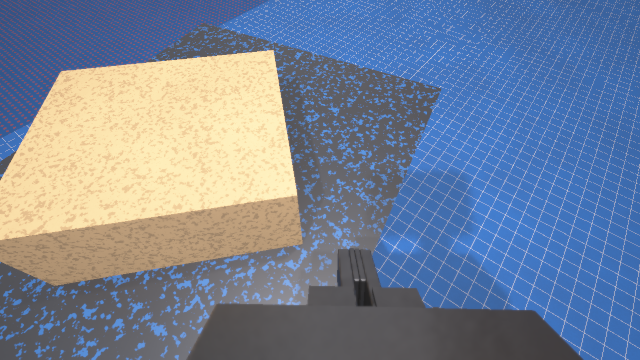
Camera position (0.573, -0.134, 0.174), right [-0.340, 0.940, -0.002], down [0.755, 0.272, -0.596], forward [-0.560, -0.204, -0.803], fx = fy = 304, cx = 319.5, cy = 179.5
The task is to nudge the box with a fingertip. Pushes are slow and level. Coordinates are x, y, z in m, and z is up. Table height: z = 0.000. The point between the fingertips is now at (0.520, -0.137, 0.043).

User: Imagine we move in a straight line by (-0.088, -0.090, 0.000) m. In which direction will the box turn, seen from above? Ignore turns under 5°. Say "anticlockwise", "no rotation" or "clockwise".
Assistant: anticlockwise

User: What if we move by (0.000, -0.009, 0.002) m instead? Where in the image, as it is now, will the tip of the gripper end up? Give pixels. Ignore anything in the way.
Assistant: (334, 254)

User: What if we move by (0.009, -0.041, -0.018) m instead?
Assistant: (265, 267)
